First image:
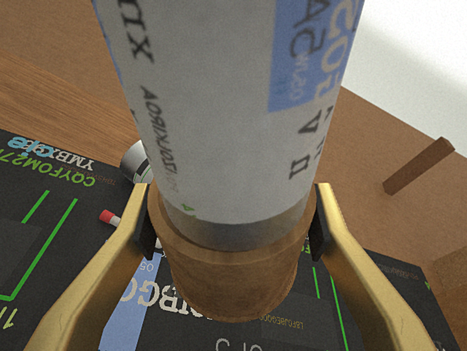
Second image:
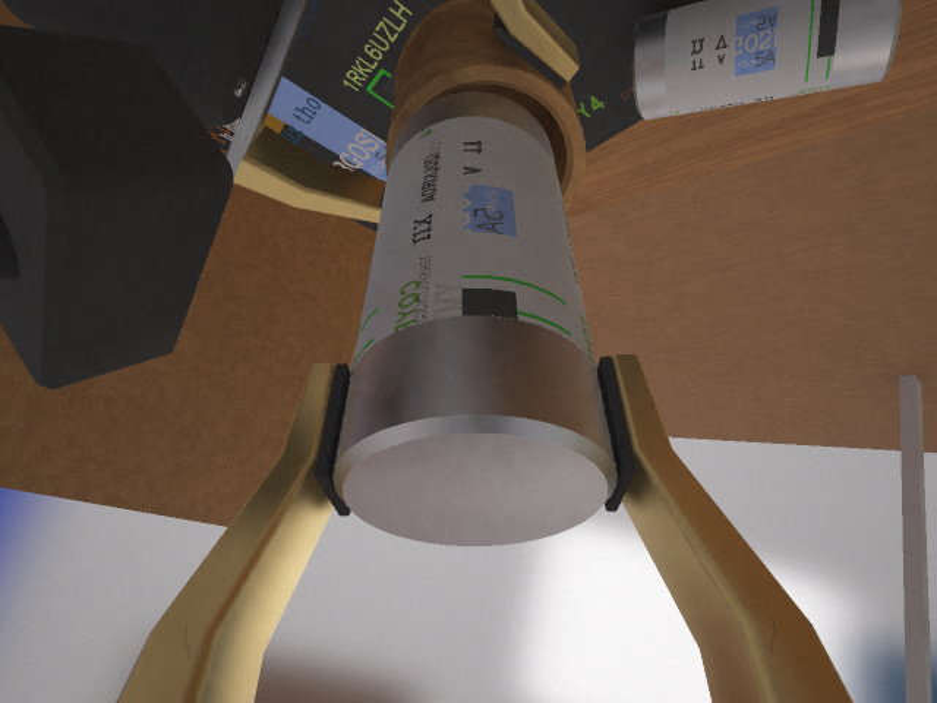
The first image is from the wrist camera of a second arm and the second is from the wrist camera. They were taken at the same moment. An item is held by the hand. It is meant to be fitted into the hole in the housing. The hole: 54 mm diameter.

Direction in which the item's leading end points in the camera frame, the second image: [0.00, -0.77, 0.64]
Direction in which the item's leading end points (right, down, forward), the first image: [0.03, 0.69, 0.72]
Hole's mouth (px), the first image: [231, 185]
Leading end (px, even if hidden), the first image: [235, 190]
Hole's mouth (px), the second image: [485, 171]
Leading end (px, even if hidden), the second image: [472, 171]
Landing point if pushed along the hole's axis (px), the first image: [235, 193]
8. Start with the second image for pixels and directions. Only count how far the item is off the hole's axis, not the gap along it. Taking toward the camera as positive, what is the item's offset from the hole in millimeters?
1 mm
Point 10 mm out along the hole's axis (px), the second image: [486, 188]
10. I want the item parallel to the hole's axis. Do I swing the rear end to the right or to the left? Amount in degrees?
0.0°
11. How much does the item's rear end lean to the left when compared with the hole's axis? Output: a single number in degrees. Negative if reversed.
0.0
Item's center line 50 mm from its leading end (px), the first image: [230, 54]
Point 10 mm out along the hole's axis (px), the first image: [231, 167]
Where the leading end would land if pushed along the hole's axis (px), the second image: [472, 168]
